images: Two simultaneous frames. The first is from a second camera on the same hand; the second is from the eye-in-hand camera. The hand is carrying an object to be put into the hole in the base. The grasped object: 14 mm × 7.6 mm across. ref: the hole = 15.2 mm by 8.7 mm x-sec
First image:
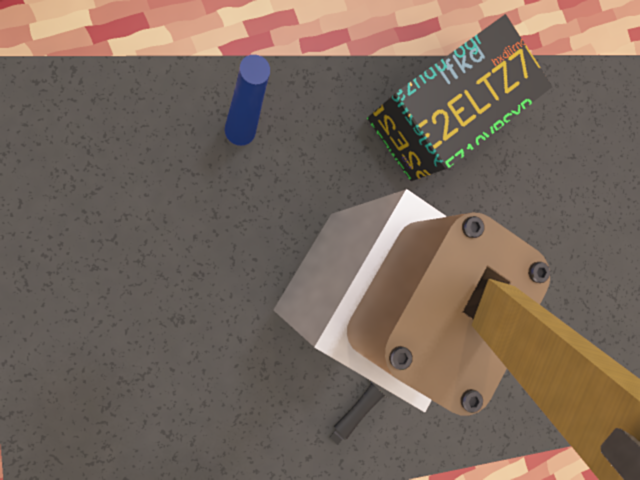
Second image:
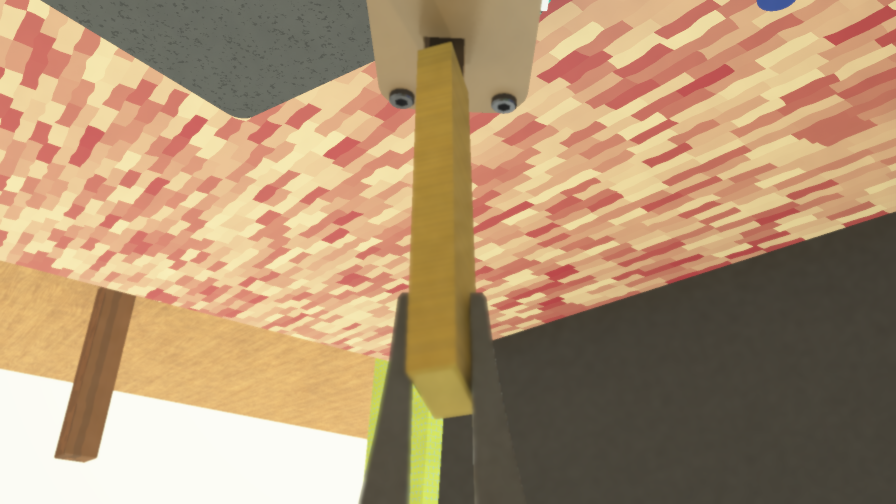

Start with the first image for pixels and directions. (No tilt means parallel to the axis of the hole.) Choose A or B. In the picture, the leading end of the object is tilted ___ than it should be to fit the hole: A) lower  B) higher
B

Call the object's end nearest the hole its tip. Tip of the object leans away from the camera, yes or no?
Yes

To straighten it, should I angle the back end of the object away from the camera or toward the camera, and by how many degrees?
Away from the camera, 10 degrees

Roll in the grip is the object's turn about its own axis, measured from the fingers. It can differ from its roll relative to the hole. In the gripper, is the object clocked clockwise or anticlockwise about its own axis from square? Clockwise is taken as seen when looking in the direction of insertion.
anticlockwise

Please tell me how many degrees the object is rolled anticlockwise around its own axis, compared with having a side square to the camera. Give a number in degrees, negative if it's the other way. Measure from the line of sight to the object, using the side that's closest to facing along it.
27

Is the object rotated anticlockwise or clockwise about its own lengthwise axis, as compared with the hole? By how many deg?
17 degrees anticlockwise

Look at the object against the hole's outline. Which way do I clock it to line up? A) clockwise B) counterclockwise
A

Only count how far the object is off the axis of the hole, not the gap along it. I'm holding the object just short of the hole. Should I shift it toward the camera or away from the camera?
I should shift it away from the camera.

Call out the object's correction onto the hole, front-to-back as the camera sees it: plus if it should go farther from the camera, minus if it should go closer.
+1.0 mm

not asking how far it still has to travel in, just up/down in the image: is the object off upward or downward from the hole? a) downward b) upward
a

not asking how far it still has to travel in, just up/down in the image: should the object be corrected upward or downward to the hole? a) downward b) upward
b
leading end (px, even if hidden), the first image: [492, 305]
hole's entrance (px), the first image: [487, 296]
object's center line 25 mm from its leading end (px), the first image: [530, 341]
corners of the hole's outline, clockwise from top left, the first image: [487, 266], [510, 281], [486, 327], [462, 312]
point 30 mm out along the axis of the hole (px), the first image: [560, 308]
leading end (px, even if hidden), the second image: [443, 70]
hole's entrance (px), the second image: [444, 60]
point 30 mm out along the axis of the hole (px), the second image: [435, 175]
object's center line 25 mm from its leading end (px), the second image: [443, 144]
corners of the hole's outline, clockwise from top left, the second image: [424, 37], [464, 39], [463, 81], [426, 79]
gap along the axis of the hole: 4.7 mm
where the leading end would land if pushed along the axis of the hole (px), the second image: [445, 53]
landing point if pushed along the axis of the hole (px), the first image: [483, 303]
